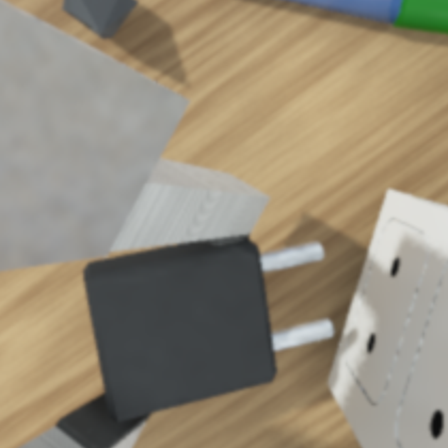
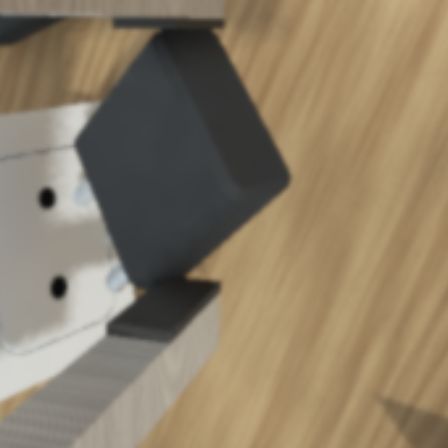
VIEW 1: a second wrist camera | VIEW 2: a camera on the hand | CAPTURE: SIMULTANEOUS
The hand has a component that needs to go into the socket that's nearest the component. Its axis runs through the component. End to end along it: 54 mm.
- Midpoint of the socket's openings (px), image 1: x=383, y=305
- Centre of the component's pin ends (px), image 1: x=325, y=289
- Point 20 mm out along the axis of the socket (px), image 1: x=302, y=282
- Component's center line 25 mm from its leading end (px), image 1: x=222, y=312
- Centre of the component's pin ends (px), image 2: x=96, y=240
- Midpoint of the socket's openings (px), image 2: x=53, y=242
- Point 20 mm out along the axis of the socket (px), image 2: x=115, y=238
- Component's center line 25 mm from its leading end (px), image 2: x=149, y=183
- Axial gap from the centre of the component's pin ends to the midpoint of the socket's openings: 14.3 mm
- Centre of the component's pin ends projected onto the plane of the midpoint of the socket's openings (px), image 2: x=53, y=242
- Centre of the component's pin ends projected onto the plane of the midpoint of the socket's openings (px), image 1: x=383, y=305

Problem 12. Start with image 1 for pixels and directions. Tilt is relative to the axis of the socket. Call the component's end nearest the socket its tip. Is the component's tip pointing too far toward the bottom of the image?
No

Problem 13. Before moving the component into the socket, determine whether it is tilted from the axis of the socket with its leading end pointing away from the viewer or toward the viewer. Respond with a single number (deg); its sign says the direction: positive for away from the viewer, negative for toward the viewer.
5.6

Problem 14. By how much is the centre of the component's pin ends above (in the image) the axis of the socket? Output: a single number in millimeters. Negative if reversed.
0.0

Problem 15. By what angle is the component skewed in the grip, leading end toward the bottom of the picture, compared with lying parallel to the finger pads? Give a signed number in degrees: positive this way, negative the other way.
-36.6

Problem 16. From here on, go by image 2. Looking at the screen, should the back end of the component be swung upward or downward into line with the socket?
downward

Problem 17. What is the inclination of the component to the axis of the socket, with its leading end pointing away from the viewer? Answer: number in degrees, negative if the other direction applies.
15.8

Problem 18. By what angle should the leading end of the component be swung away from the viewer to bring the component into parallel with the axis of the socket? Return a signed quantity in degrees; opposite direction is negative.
-15.8
